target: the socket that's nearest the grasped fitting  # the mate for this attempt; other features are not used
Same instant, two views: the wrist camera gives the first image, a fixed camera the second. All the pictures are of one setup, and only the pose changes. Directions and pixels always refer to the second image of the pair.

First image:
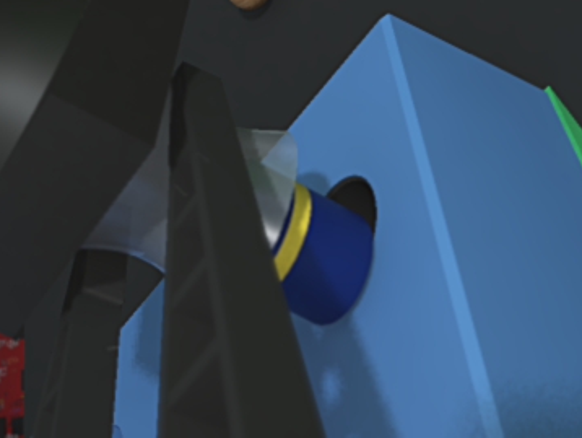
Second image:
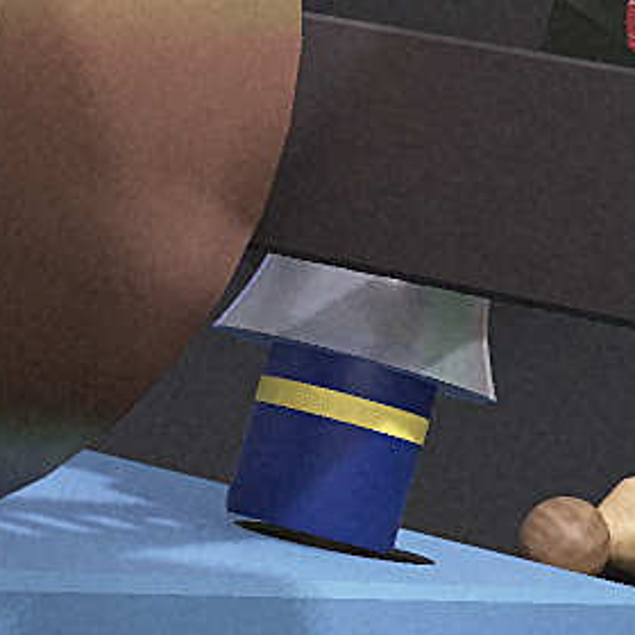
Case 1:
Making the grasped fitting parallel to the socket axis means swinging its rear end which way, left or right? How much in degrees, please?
3° left

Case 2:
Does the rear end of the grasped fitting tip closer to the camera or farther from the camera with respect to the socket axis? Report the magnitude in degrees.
5° farther

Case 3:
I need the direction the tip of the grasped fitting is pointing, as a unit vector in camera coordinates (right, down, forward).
[-0.25, 0.95, -0.17]

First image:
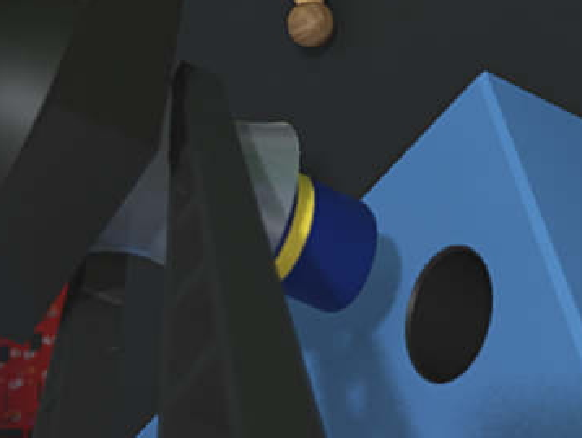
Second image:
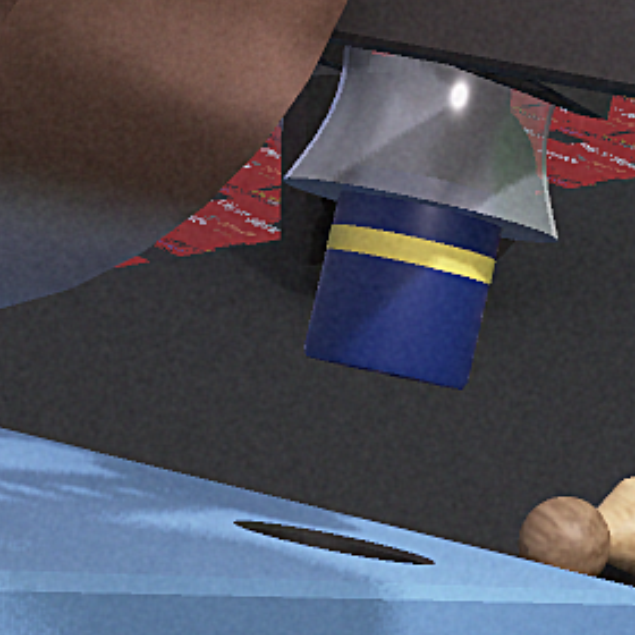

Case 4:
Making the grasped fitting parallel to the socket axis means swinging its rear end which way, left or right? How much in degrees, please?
0°

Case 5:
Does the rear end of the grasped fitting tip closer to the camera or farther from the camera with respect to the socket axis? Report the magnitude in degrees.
2° farther

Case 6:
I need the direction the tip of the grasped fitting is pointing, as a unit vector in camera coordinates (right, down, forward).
[-0.21, 0.97, -0.12]

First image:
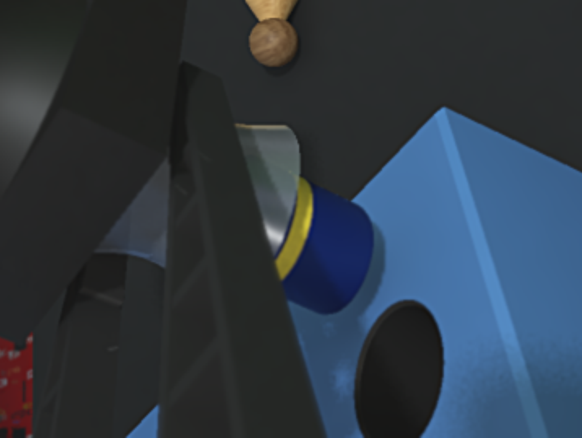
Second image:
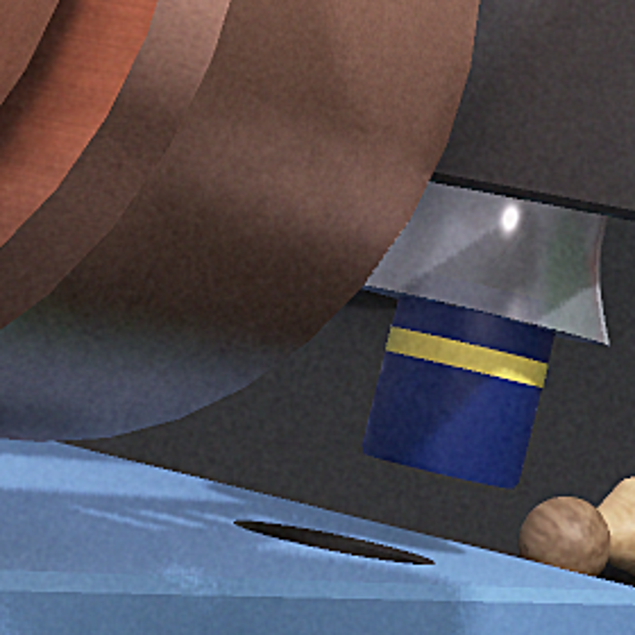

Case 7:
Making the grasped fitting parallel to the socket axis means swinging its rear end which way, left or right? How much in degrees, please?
1° left

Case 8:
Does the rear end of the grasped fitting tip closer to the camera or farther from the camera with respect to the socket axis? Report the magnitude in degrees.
1° farther

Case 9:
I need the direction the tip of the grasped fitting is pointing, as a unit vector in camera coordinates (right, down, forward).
[-0.23, 0.97, -0.10]

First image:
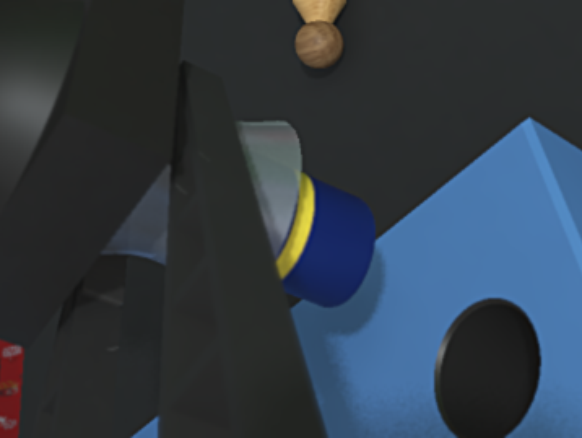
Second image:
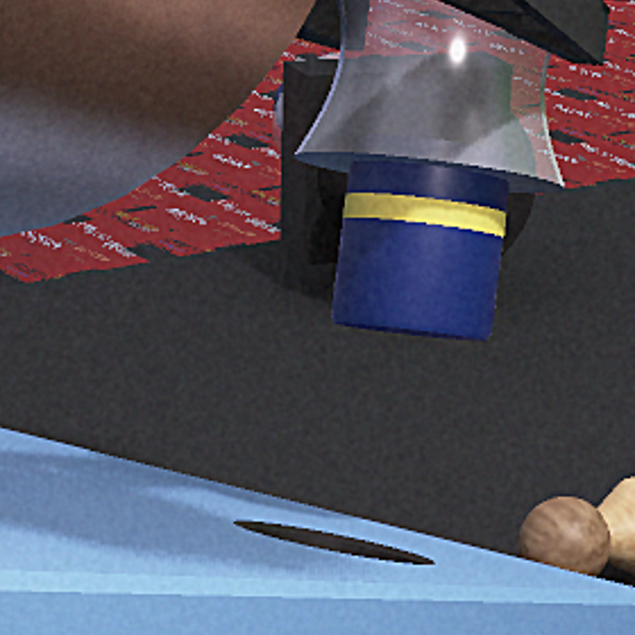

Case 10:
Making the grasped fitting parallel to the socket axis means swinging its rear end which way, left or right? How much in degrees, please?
6° right

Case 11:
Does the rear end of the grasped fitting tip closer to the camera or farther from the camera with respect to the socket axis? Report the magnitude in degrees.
2° farther

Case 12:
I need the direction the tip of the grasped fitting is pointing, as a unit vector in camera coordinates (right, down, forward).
[-0.11, 0.99, -0.11]
